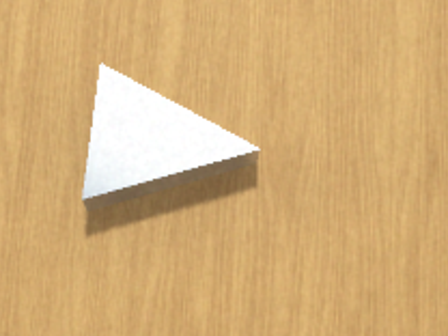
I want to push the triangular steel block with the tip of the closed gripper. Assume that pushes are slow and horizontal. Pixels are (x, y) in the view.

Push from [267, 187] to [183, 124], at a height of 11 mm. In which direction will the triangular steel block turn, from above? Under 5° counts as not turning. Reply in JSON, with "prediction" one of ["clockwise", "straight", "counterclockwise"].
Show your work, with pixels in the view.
In the view, it goes mostly left.
The center of mass is at [148, 144].
The push's line passes above the center of mass.
Pushing left, above the center of mass, turns it counterclockwise.
Answer: {"prediction": "counterclockwise"}
